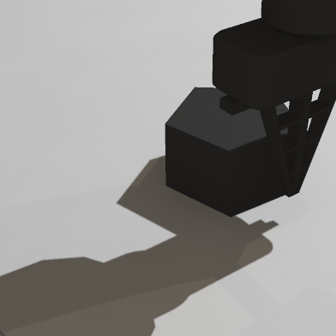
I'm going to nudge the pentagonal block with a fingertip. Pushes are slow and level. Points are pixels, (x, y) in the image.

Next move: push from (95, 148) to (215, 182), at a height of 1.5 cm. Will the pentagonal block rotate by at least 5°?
Yes
